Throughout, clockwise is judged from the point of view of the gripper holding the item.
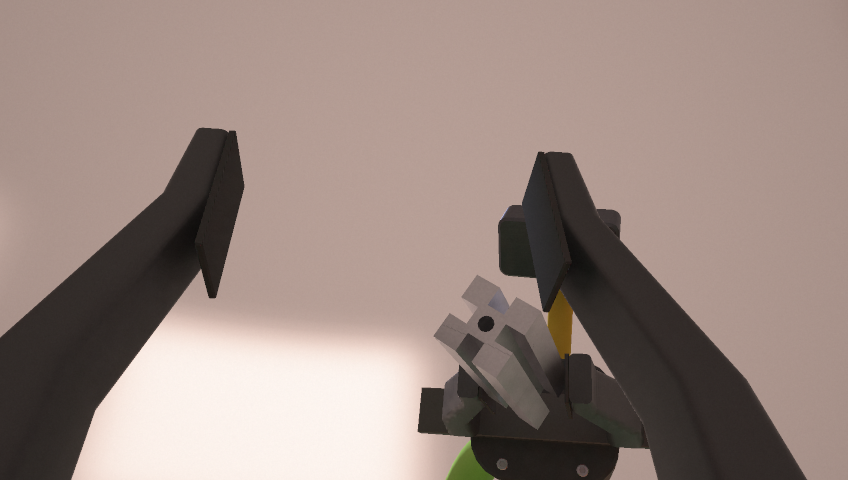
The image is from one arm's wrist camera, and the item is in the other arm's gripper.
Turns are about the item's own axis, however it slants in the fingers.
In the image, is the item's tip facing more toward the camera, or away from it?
Toward
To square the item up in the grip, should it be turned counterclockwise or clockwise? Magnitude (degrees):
Clockwise, 32°
